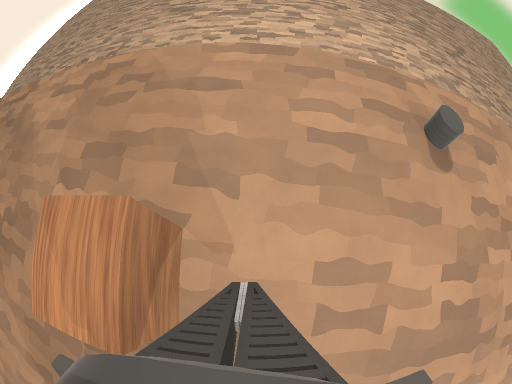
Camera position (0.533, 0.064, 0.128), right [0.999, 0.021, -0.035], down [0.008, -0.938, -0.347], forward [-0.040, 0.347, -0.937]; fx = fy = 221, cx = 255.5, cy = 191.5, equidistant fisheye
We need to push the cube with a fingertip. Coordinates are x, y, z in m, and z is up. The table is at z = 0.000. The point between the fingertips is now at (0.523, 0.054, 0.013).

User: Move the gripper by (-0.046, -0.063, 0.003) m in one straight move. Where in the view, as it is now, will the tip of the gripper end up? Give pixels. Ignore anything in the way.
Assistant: (160, 382)

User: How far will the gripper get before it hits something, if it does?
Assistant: All the way

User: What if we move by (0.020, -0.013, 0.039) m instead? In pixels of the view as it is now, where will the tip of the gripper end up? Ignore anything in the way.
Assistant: (293, 331)

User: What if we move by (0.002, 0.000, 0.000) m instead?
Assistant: (248, 287)

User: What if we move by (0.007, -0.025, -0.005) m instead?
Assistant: (257, 330)
